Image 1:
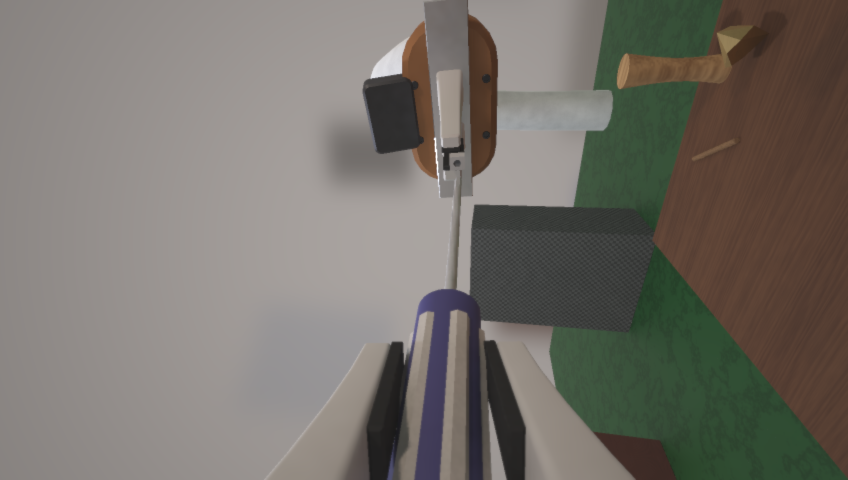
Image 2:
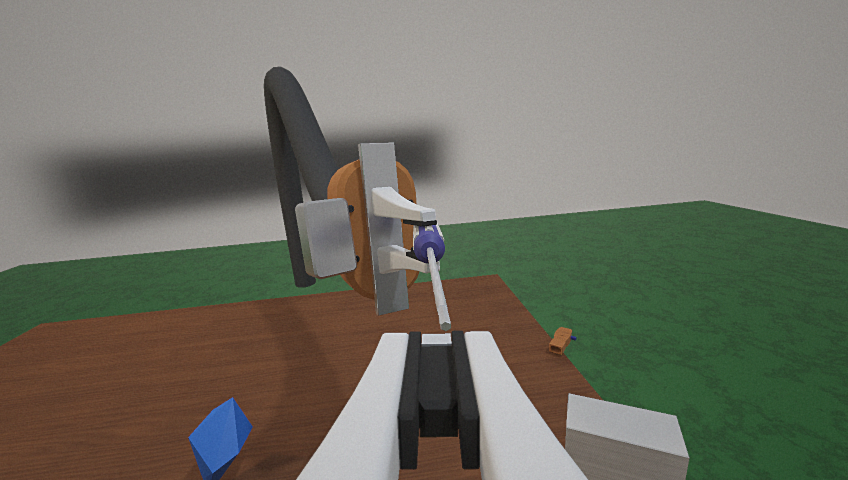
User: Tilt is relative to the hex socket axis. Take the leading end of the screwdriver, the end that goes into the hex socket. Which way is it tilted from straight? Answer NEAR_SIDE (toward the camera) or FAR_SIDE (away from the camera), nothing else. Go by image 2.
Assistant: FAR_SIDE
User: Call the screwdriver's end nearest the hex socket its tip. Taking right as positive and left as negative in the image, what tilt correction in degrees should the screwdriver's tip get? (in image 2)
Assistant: -3°
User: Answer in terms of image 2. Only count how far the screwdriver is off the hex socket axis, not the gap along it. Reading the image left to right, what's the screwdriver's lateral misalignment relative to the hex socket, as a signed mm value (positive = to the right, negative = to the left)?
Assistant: +2.4 mm
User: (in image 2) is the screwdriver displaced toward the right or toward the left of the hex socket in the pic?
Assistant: toward the right
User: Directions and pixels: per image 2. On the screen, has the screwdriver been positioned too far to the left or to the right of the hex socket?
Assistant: It has been positioned too far to the right.
